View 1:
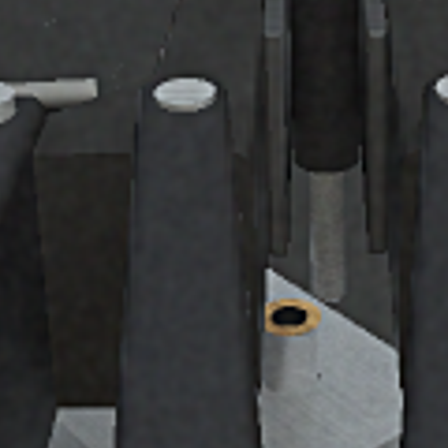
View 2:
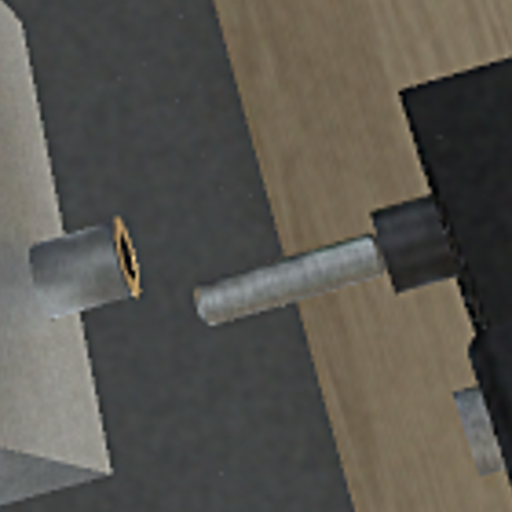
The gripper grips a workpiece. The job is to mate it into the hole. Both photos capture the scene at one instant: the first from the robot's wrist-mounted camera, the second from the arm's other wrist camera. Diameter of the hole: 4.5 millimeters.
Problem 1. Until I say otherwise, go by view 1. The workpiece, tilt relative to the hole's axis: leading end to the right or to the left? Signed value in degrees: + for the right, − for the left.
0

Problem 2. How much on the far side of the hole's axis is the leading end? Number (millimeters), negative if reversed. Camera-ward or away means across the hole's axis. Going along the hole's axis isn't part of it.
-3.8

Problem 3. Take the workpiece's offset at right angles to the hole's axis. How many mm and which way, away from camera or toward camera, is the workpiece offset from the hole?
3.8 mm toward the camera.

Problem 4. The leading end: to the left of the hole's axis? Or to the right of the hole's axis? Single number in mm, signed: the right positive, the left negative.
+4.7
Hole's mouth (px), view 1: (289, 316)
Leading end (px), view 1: (328, 294)
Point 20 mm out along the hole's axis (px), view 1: (285, 169)
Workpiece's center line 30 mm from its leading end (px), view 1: (324, 59)
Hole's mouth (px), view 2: (126, 256)
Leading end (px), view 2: (198, 305)
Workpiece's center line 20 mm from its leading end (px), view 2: (403, 246)
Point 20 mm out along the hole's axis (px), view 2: (327, 198)
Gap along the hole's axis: 5.5 mm
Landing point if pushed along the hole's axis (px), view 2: (143, 321)
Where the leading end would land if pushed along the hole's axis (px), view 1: (329, 334)
